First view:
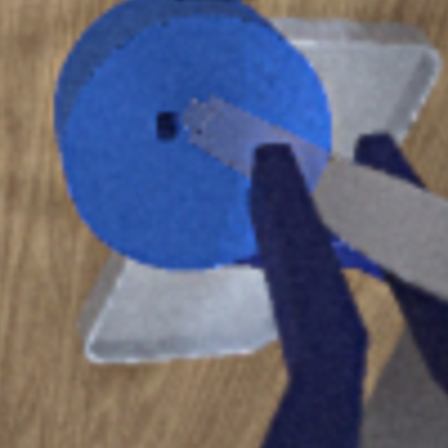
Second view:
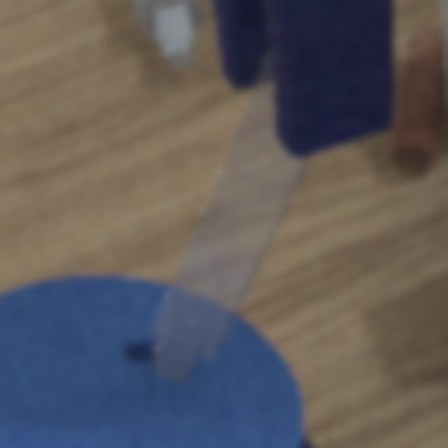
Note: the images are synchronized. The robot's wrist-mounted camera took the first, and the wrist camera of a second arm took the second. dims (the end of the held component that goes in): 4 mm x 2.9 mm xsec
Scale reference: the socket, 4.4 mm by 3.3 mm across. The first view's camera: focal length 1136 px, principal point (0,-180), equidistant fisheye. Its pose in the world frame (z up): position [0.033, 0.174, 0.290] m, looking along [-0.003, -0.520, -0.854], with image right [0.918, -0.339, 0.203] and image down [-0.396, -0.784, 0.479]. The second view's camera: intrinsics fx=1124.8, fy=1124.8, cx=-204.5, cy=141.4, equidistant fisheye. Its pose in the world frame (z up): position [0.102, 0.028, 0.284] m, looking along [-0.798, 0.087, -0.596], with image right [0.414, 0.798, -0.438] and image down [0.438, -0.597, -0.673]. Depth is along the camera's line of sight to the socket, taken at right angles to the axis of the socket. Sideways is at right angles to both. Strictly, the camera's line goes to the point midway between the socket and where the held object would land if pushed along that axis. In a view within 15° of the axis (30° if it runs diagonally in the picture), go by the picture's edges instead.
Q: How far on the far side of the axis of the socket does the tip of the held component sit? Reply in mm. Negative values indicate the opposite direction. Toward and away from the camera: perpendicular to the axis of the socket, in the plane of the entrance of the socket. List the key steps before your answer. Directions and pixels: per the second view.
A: The second view: leading end at (169,368), socket at (143,351)
The first view: leading end at (194,114), socket at (167,126)
Let g be the gap along the axis, d the offset away from the second view's camera, and s the offset to the right in the second view
s ≈ 3.1 mm
In the second view it looks -1.2 mm out along the axis: 0.78 g + 0.63 d - 0.01 s = -1.2
In the first view it looks 0.2 mm out along the axis: 0.37 g - 0.72 d - 0.59 s = 0.2
Solving: g = 0.5 mm, d = -2.5 mm
=> -2.5

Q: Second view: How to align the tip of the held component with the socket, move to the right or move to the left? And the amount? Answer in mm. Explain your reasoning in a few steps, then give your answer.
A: Leading end at (169,368), socket at (143,351)
Gap along the axis ≈ 0.6 mm
Pushed straight in, it lands at (168,372)
Its miss has a component of 29.3 px to the right
Scale that way ≈ 9.38 px/mm
Offset = 29.3 / 9.38 = 3.1 mm
=> 3.1 mm left

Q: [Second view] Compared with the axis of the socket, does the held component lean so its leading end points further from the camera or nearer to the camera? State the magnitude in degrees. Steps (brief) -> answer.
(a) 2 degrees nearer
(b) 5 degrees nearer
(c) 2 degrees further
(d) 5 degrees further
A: If it were straight, the held component would be seen about 51° from end-on
It's seen about 46° from end-on
Its back end leans 51 - 46 = 5° nearer to the camera, so its leading end points further from the camera
=> d
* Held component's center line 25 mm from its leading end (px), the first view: (266,154)
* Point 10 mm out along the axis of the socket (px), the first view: (180,151)
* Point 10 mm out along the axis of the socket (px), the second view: (157,275)
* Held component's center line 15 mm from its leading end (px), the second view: (218,265)
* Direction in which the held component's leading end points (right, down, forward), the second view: [-0.10, 0.78, 0.62]
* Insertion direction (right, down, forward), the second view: [0.03, 0.87, 0.49]
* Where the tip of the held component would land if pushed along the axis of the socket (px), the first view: (193,113)
